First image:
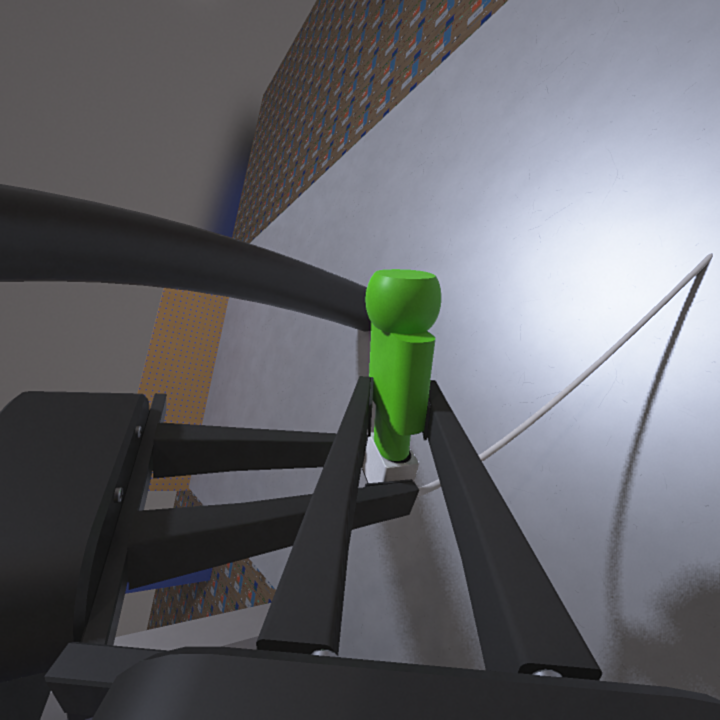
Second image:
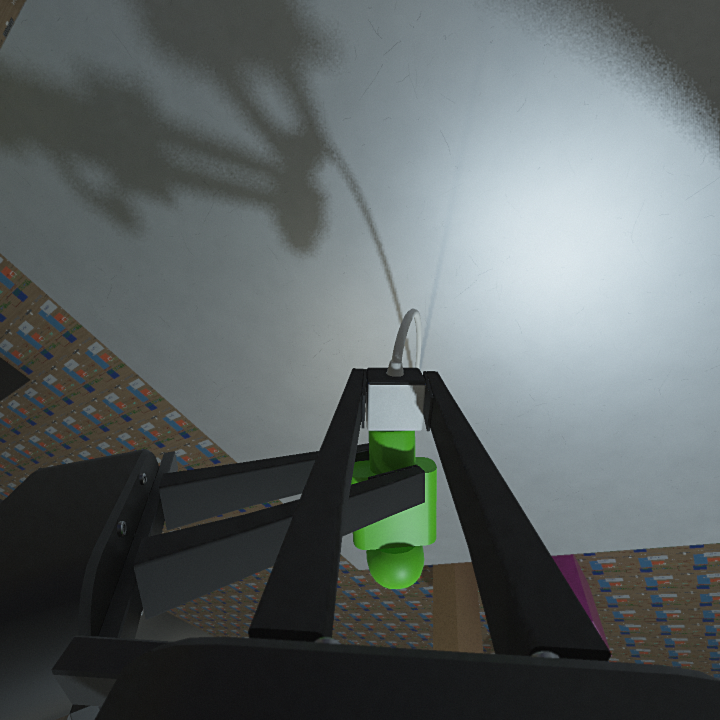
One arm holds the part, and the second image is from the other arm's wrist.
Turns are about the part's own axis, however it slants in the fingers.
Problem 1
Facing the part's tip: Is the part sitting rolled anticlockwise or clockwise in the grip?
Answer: Clockwise
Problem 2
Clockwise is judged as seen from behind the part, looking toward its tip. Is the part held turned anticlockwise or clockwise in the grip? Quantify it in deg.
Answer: 18.3° anticlockwise
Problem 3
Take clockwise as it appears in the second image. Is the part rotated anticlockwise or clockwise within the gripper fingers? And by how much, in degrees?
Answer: 18.3° clockwise
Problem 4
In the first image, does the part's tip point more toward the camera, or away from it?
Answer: Away
